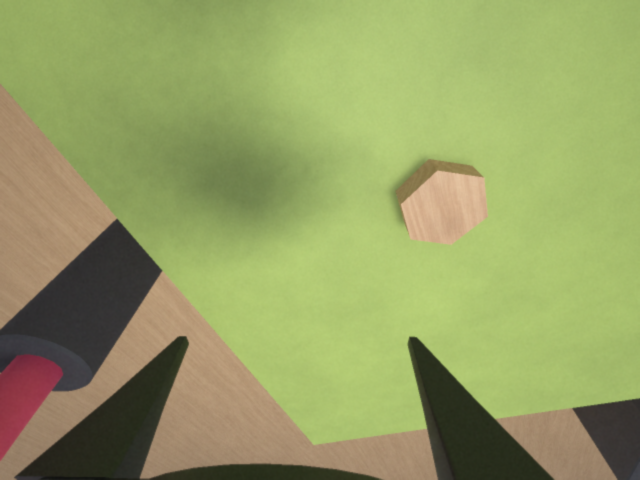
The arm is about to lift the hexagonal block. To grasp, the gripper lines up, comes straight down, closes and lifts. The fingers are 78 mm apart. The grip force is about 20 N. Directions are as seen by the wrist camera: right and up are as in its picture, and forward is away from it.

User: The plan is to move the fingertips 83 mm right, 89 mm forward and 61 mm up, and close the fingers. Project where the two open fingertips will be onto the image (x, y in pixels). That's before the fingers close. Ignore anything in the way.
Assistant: [376, 199] and [498, 199]

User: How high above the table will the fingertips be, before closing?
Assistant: 4 mm

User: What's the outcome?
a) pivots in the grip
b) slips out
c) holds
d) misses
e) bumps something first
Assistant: c
